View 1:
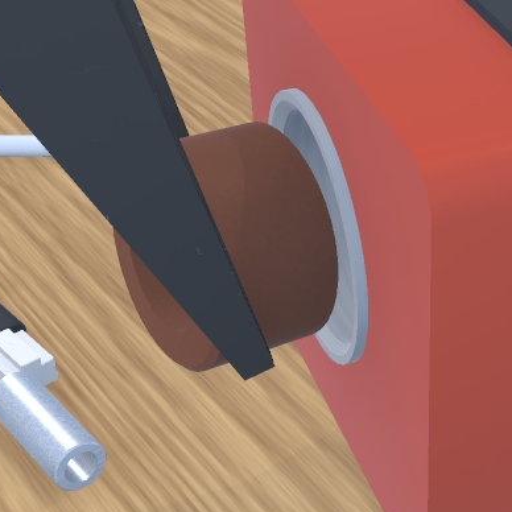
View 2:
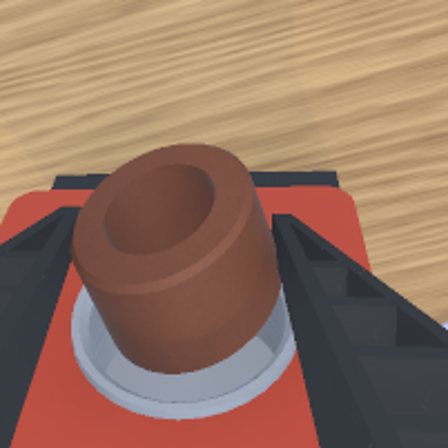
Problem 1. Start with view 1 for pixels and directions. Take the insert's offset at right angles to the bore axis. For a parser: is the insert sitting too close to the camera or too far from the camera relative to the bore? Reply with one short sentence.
It is too far from the camera.

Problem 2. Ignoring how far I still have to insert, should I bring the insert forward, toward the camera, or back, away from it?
I should bring it forward.

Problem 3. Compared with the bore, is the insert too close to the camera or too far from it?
Too far

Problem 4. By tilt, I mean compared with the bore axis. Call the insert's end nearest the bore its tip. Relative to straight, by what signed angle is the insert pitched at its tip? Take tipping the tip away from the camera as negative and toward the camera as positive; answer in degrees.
-16°

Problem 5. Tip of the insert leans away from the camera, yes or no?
Yes

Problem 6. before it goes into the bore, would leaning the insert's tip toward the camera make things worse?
no

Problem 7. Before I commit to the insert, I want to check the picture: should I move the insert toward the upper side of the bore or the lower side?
Move it toward the lower side in the picture.

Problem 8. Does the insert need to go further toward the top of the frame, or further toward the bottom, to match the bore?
Further toward the bottom

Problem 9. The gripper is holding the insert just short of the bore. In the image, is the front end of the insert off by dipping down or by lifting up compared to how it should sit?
up

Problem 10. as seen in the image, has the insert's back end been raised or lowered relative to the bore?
it's been lowered.

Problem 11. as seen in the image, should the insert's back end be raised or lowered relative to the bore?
it should be raised.
